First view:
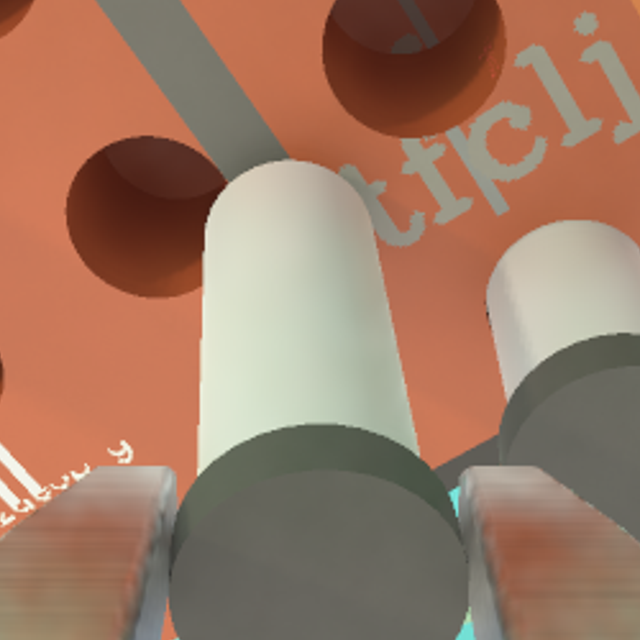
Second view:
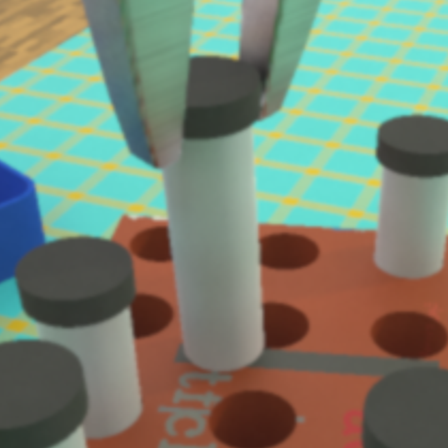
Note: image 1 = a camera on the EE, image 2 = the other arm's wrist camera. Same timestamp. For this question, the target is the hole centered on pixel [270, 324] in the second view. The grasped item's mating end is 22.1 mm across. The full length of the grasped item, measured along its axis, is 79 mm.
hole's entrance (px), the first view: [152, 219]
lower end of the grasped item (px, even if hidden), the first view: [288, 238]
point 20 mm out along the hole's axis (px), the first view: [137, 286]
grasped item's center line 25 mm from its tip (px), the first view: [296, 324]
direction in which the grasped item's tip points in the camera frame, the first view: [-0.05, -0.56, 0.82]
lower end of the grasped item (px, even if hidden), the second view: [224, 347]
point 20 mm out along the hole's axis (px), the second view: [270, 267]
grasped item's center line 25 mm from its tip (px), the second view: [217, 275]
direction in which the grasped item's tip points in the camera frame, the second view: [0.01, 0.76, 0.65]
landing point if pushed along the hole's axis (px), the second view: [224, 351]
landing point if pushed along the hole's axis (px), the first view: [289, 233]
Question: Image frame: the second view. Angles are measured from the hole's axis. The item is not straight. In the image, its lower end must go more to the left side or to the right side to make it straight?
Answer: left
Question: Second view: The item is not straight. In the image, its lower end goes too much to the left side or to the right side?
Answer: right
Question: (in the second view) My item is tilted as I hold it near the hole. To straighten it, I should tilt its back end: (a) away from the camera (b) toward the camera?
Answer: a
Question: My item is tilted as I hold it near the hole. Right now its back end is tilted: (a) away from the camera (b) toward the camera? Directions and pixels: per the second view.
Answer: b
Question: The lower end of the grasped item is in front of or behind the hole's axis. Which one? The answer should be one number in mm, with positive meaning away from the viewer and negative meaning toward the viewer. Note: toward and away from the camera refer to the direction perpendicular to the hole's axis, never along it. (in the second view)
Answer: -12.0
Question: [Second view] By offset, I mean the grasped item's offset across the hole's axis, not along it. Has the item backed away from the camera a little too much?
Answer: No
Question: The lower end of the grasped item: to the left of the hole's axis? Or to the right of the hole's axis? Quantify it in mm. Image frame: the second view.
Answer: 13.5 mm left
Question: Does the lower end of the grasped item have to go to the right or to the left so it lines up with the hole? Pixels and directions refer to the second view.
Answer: right
